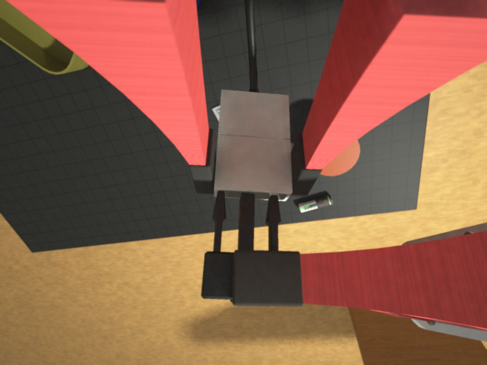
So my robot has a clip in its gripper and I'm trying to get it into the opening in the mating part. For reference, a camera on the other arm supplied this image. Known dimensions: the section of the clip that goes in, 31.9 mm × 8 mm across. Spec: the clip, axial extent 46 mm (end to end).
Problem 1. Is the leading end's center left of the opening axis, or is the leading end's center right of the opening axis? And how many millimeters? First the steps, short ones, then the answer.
Leading end at (247, 195), opening at (252, 195)
Gap along the axis ≈ 0.3 mm
Pushed straight in, it lands at (247, 195)
Its miss has a component of 4.9 px left
Scale that way ≈ 2.06 px/mm
Offset = 4.9 / 2.06 = 2.4 mm
Answer: left, 2.4 mm
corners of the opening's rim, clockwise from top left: (217, 190), (288, 194), (283, 200), (217, 196)
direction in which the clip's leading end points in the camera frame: [0.03, -0.93, 0.37]
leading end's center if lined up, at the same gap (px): (252, 195)
